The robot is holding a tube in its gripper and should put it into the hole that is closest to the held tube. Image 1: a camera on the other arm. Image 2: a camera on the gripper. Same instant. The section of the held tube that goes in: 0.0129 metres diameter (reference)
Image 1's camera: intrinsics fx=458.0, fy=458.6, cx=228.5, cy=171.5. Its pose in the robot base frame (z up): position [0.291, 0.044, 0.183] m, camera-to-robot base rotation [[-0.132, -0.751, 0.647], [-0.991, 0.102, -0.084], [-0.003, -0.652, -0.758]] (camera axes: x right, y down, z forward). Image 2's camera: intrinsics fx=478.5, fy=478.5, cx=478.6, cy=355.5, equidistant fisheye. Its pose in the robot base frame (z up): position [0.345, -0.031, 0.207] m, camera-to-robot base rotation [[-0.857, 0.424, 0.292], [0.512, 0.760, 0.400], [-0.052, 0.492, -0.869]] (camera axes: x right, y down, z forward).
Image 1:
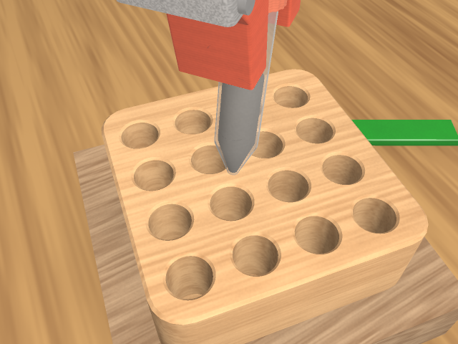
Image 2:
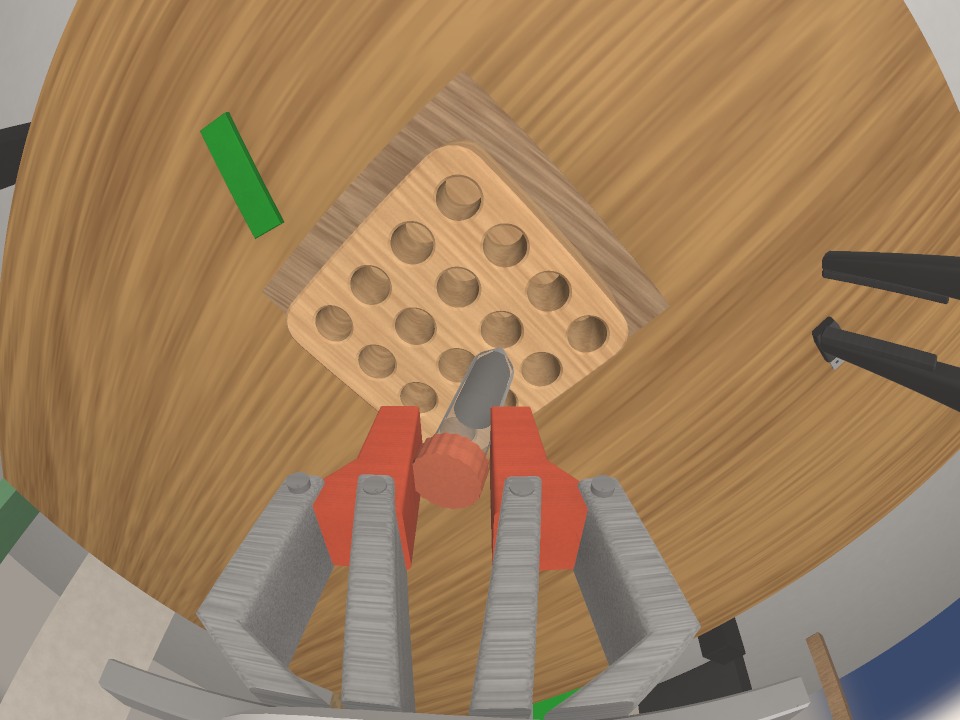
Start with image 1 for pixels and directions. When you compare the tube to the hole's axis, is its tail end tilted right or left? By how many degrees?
5 degrees right
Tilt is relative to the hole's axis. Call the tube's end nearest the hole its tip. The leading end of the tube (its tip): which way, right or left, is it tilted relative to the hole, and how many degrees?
Left, 5°
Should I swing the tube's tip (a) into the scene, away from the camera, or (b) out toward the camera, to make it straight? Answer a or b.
a
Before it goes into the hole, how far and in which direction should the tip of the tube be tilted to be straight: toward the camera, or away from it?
9° away from the camera
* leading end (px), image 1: (232, 171)
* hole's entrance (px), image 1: (230, 201)
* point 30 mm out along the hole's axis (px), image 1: (231, 137)
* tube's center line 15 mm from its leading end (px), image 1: (237, 132)
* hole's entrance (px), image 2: (501, 331)
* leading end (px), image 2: (499, 351)
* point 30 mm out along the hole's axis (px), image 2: (499, 378)
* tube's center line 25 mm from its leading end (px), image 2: (481, 394)
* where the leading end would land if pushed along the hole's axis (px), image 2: (500, 330)
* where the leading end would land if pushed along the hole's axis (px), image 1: (232, 201)
